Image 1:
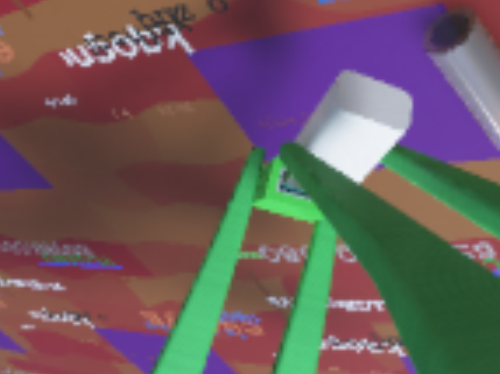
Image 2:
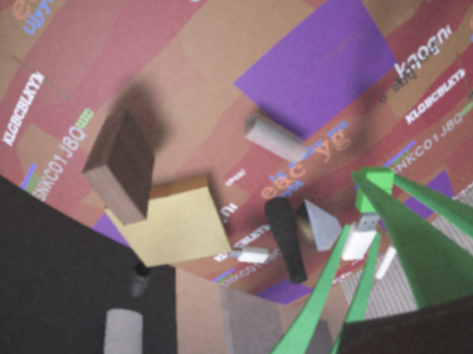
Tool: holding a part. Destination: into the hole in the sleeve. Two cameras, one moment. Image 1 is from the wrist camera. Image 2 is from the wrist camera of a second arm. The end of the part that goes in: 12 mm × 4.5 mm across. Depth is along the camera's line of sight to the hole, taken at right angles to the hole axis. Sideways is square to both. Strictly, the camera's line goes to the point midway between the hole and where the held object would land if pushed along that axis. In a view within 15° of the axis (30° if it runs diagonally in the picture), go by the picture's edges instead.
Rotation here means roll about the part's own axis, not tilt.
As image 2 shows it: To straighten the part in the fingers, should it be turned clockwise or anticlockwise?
Clockwise
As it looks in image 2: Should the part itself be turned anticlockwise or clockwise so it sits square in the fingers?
Clockwise
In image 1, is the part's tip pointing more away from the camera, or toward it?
Away
